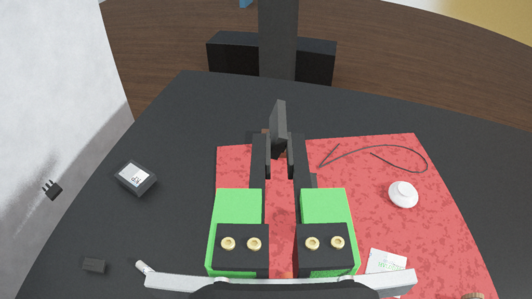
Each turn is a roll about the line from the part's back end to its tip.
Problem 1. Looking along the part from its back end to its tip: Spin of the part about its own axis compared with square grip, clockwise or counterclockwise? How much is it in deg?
Clockwise, 18°
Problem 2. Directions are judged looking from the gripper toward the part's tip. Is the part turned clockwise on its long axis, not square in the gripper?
Yes
